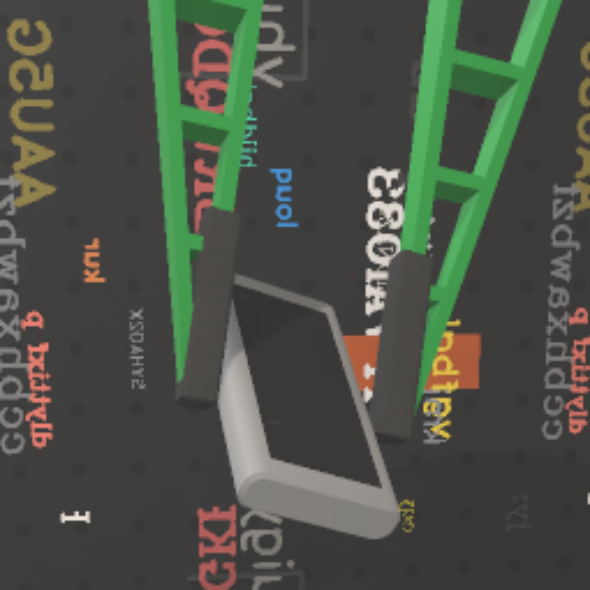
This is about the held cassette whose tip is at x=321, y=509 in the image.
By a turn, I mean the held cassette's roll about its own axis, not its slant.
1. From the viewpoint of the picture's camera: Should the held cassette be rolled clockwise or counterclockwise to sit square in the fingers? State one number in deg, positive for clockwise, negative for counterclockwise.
-9
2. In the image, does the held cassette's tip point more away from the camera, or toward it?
Toward
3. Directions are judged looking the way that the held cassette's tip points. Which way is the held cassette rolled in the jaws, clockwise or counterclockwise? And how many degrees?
9 degrees counterclockwise
